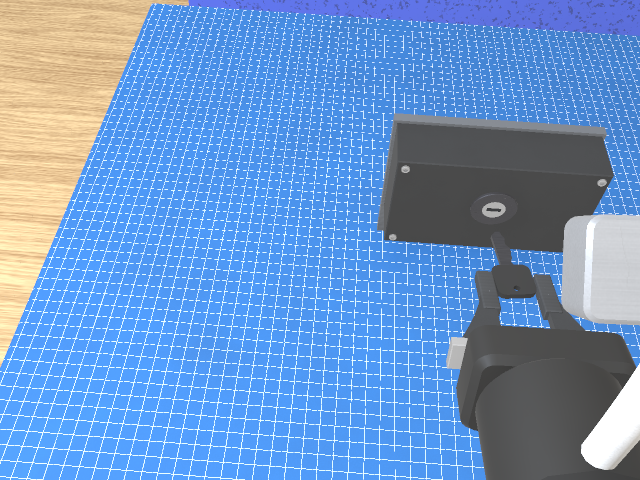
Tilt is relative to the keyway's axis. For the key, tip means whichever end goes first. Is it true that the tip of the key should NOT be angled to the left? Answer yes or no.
yes

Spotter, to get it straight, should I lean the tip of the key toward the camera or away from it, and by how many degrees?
Toward the camera, 3.4°
